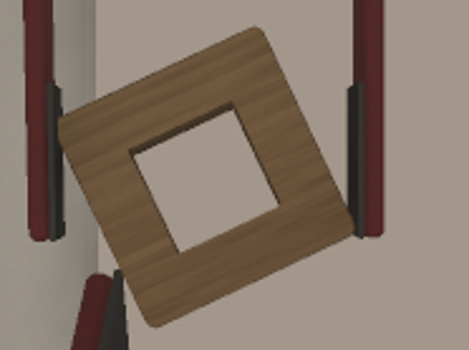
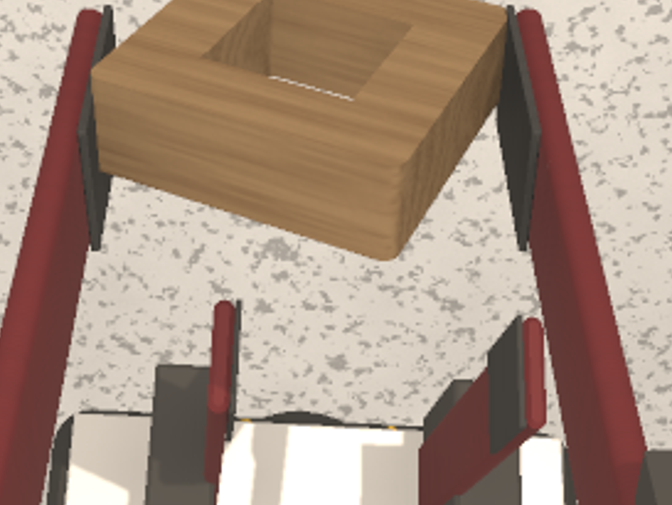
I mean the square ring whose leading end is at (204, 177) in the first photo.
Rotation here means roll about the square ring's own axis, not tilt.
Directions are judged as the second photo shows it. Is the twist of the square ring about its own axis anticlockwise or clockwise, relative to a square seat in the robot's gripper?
clockwise
